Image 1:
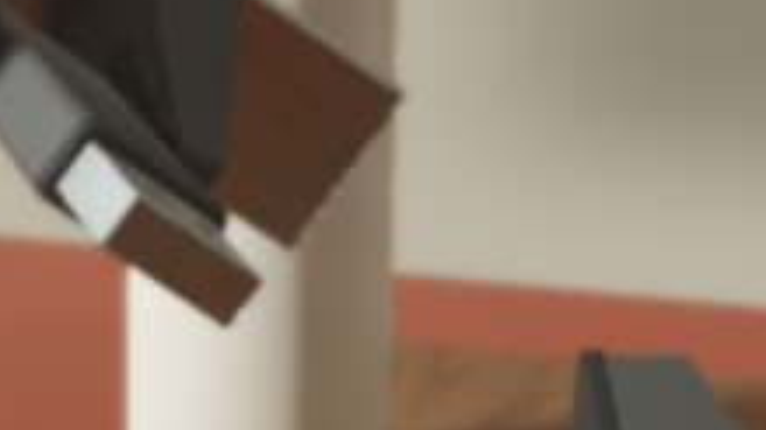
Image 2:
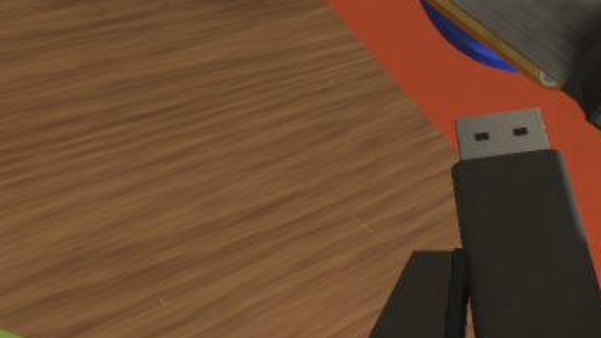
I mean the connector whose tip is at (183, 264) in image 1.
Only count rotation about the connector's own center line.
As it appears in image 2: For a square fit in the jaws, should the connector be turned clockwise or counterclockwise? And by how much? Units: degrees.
Clockwise, 3.1°

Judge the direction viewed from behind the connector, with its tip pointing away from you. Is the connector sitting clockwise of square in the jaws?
No
